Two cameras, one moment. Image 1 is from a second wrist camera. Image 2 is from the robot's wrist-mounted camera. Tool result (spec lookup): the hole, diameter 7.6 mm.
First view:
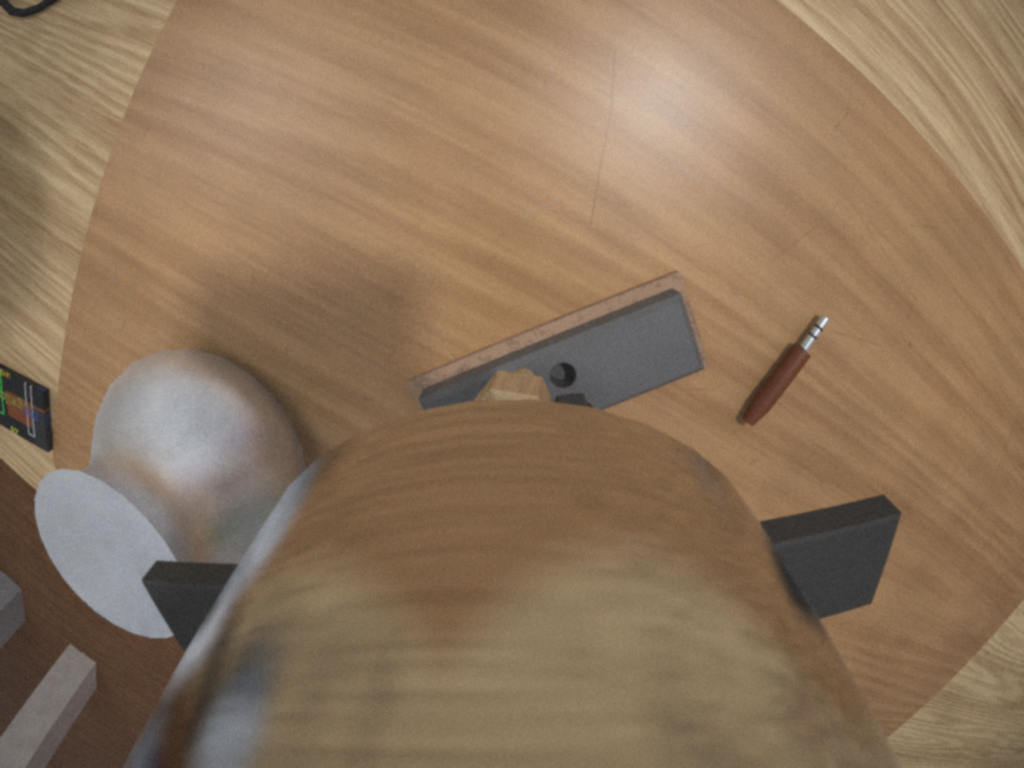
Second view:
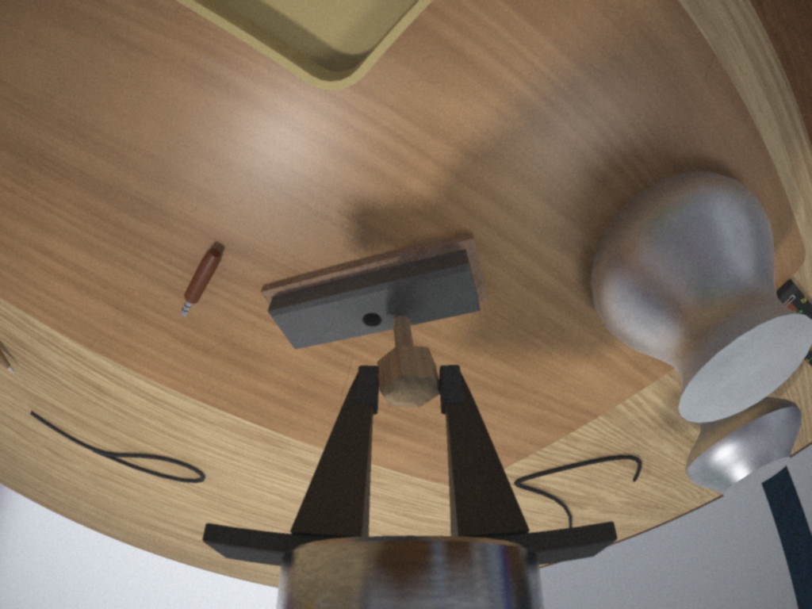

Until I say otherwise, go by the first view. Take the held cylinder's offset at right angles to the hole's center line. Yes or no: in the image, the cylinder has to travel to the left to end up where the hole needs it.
No

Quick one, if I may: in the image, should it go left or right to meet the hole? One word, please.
right
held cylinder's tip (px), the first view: (523, 379)
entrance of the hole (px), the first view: (563, 375)
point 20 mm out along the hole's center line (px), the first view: (569, 401)
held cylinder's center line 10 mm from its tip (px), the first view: (519, 392)
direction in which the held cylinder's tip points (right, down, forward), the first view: [0.11, -0.35, 0.93]
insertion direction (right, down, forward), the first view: [0.00, -0.34, 0.94]
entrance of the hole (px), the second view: (372, 320)
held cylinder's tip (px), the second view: (400, 321)
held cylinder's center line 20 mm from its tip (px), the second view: (406, 360)
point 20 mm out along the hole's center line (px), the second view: (369, 359)
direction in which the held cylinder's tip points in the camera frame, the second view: [-0.11, -0.68, 0.72]
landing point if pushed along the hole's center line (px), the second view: (400, 320)
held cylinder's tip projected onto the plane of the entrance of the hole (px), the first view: (523, 378)
